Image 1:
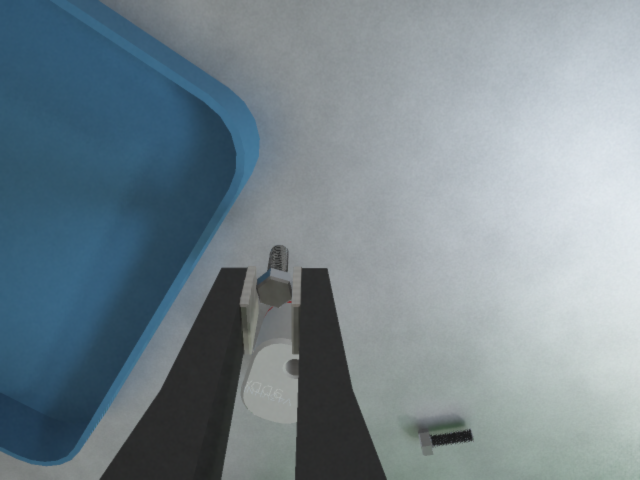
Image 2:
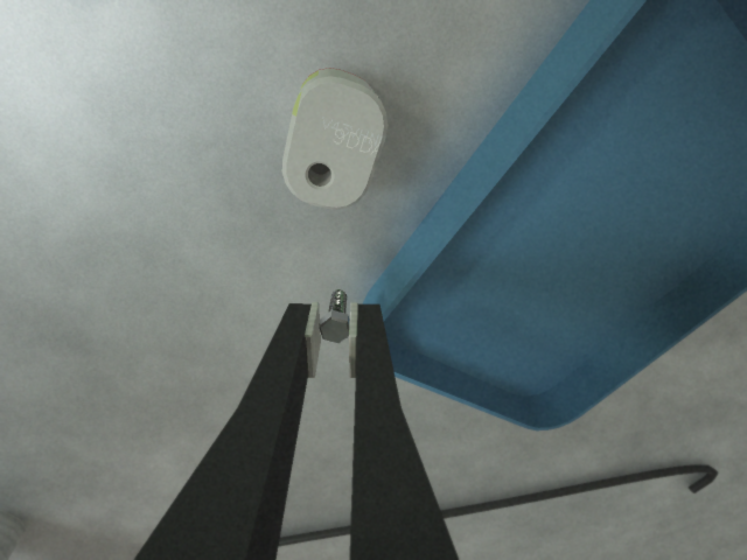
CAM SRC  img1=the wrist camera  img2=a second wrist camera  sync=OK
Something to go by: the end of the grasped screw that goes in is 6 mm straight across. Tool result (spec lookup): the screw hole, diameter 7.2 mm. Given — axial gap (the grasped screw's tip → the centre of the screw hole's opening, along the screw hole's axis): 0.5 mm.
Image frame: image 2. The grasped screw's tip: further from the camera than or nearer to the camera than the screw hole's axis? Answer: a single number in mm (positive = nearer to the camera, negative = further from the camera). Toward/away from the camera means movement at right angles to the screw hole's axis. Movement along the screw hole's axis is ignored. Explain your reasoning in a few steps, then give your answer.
Image 2: leading end at (339, 295), screw hole at (319, 175)
Image 1: leading end at (279, 252), screw hole at (295, 368)
Let g be the gap along the axis, d the offset away from image 2's camera, and s the offset to the right in image 2
s ≈ 5.4 mm
In image 2 it looks 42.0 mm out along the axis: 0.31 g + 0.95 d - 0.07 s = 42.0
In image 1 it looks -33.4 mm out along the axis: 0.63 g - 0.77 d + 0.1 s = -33.4
Solving: g = 0.5 mm, d = 44.5 mm
So: -44.5
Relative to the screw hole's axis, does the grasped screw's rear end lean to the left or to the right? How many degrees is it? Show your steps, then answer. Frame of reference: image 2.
Leading end at (339, 295)
20 mm back along its center line: (335, 327)
If it were straight, that would be at (341, 331)
The difference has a component of 5.5 px to the left
At about 3.12 px/mm, that's 5.5 / 3.12 = 1.8 mm
Its rear end leans asin(1.8 / 20) = 5° that way, so its leading end points to the right
So: 5° left
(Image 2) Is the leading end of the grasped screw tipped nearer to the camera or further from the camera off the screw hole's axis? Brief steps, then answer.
Leading end at (339, 295)
20 mm back along its center line: (335, 327)
If it were straight, that would be at (341, 331)
The difference has a component of 4.3 px nearer to the camera
At about 2.38 px/mm, that's 4.3 / 2.38 = 1.8 mm
Its rear end leans asin(1.8 / 20) = 5° that way, so its leading end points further from the camera
So: Further
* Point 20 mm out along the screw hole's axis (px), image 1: (287, 410)
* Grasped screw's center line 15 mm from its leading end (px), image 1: (276, 278)
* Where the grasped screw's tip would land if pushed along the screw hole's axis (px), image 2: (339, 295)
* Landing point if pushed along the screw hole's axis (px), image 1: (279, 251)
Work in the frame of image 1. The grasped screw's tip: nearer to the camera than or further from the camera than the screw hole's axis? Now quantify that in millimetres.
42.6 mm nearer
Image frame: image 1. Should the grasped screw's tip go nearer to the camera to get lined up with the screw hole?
No
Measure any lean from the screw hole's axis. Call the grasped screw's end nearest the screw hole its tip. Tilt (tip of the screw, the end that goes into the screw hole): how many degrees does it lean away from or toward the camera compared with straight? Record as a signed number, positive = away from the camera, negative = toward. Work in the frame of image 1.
-4°
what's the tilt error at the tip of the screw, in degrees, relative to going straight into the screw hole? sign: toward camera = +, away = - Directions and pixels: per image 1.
+4°
